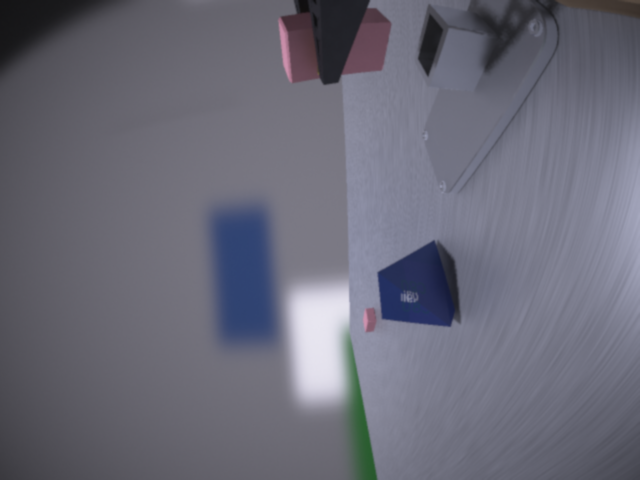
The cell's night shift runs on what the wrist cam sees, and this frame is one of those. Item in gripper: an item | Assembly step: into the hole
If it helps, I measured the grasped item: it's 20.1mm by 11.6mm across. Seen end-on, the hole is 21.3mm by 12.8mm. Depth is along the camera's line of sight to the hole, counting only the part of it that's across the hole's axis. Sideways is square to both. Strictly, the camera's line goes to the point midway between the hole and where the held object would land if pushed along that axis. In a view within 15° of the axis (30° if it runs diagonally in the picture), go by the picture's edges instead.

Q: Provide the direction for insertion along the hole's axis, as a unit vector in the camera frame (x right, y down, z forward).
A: [1.00, -0.09, 0.02]

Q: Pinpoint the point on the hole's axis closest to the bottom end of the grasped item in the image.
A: [381, 41]

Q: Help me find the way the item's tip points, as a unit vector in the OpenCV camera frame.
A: [0.96, -0.25, 0.09]

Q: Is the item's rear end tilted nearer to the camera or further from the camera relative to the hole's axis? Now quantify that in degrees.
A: Nearer, 9°

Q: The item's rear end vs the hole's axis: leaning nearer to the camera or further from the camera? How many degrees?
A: Nearer, 9°

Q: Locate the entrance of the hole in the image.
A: [429, 45]

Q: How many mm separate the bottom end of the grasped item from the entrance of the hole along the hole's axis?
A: 17.8 mm

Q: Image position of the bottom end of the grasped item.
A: [381, 39]

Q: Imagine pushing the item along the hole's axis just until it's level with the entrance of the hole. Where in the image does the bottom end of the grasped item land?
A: [428, 42]

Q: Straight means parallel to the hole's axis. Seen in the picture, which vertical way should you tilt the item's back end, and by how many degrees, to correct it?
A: Up, 5°

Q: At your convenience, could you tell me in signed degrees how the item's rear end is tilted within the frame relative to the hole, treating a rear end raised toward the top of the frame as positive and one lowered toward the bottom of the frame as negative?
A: -5°

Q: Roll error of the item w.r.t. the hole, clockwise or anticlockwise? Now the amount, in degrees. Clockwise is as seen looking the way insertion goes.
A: Clockwise, 1°

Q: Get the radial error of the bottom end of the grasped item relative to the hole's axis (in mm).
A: 1.2 mm
